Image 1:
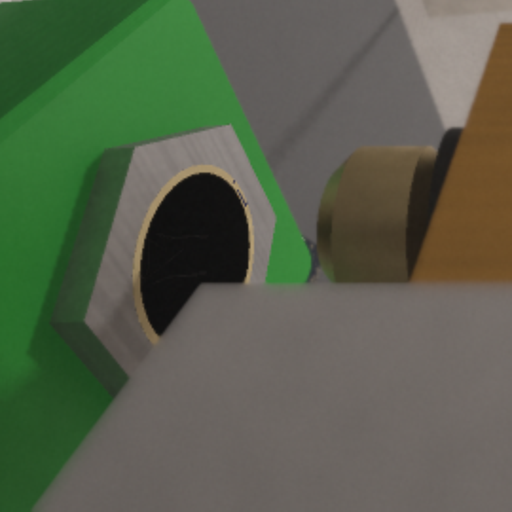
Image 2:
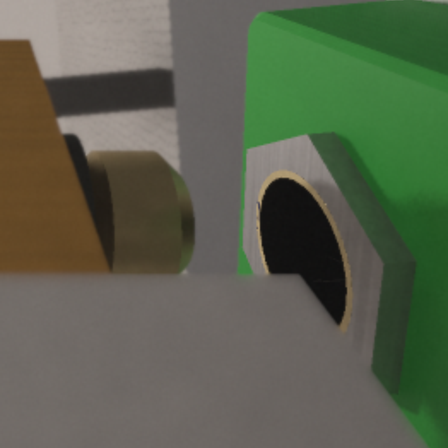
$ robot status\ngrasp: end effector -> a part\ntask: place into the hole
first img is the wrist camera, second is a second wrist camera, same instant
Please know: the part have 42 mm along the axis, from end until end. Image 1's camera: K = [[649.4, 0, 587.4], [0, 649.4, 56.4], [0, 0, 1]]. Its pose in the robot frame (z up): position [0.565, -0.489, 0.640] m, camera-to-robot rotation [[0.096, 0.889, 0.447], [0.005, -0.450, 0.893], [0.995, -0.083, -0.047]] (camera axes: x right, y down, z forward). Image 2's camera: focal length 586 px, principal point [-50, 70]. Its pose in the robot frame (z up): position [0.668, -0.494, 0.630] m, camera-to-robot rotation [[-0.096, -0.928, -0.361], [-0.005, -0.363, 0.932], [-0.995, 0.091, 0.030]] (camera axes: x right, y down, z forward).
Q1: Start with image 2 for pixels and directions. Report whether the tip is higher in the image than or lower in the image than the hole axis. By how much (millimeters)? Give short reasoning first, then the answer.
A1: Tip at [175, 218], hole at [297, 253]
Gap along the axis ≈ 13.3 mm
Pushed straight in, it lands at [272, 210]
Its miss has a component of 45.4 px up in the image
Scale that way ≈ 7.94 px/mm
Offset = 45.4 / 7.94 = 5.7 mm
Answer: Higher, 5.7 mm

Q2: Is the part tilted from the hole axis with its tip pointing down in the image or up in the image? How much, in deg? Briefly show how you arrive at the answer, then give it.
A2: Tip at [175, 218]
10 mm back along its center line: [103, 218]
If it were straight, that would be at [103, 224]
The difference has a component of 5.8 px up in the image
At about 7.45 px/mm, that's 5.8 / 7.45 = 0.8 mm
Its tail end leans asin(0.8 / 10) = 5° that way, so its tip points down in the image
Answer: Down, 5°

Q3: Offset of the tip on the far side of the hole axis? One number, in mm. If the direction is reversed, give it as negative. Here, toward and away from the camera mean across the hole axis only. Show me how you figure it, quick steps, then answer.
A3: Image 2: tip at [175, 218], hole at [297, 253]
Image 1: tip at [338, 221], hole at [201, 257]
Let g be the gap along the axis, d the offset away from image 2's camera, and s the offset downward in image 2
s ≈ -5.7 mm
In image 2 it looks 13.7 mm out along the axis: 0.9 g + 0.44 d + 0.02 s = 13.7
In image 1 it looks -3.1 mm across the axis (down is positive): -0.99 d - 0.16 s = -3.1
Solving: g = 13.4 mm, d = 4.1 mm
Answer: 4.1

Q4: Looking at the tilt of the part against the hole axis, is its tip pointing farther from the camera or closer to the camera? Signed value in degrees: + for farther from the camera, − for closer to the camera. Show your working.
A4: Tip at [175, 218]
10 mm back along its center line: [103, 218]
If it were straight, that would be at [103, 224]
The difference has a component of 0.8 px closer to the camera
At about 1.43 px/mm, that's 0.8 / 1.43 = 0.6 mm
Its tail end leans asin(0.6 / 10) = 3° that way, so its tip points farther from the camera
Answer: 3
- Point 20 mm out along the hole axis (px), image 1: [370, 245]
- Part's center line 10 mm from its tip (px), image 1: [417, 221]
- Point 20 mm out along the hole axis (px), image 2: [142, 266]
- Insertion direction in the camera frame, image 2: [1.00, -0.09, -0.03]
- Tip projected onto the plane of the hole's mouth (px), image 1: [235, 229]

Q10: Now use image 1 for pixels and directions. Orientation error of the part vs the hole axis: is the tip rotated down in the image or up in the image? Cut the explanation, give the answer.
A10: Up

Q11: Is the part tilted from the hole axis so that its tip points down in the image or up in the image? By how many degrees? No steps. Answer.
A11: Up, 4°
